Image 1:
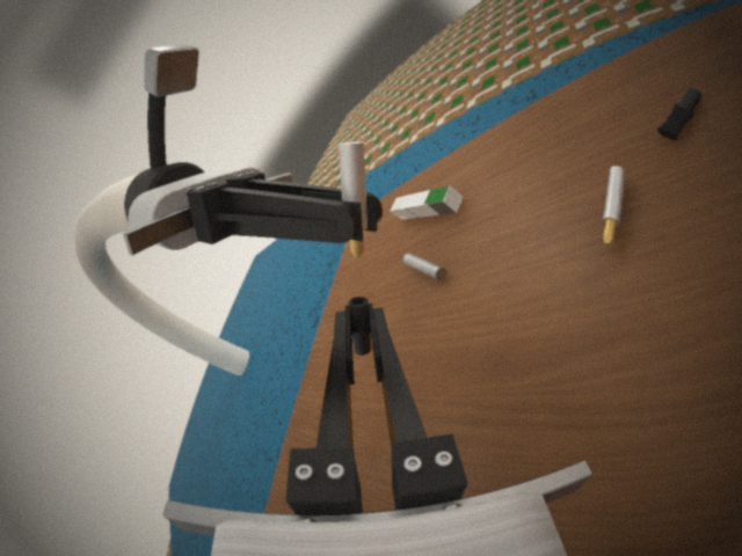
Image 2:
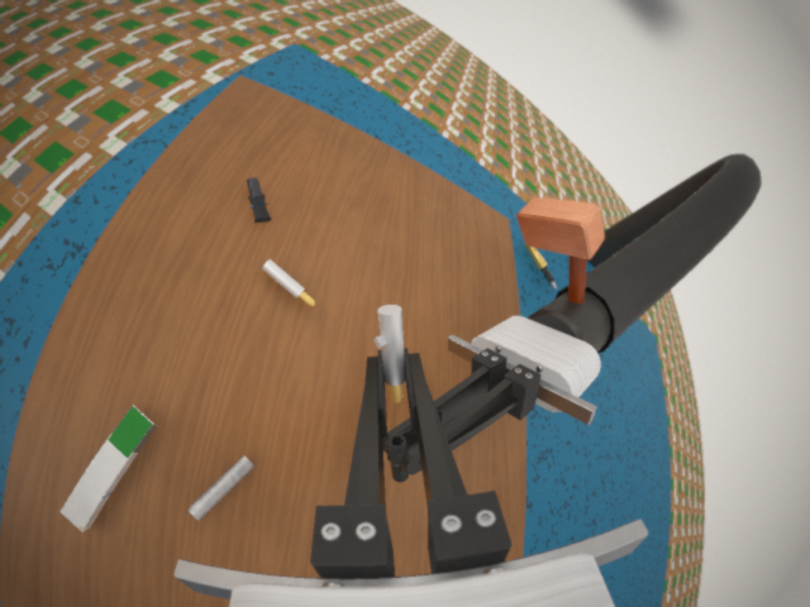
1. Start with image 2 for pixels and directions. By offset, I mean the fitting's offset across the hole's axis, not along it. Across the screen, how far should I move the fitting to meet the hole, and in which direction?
2 mm to the left

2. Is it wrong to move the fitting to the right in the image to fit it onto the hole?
Yes

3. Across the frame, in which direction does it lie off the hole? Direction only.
right

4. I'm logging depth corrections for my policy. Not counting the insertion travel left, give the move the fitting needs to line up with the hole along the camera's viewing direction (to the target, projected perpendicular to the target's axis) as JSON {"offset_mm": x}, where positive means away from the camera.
{"offset_mm": -3}

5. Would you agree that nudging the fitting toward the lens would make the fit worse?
No
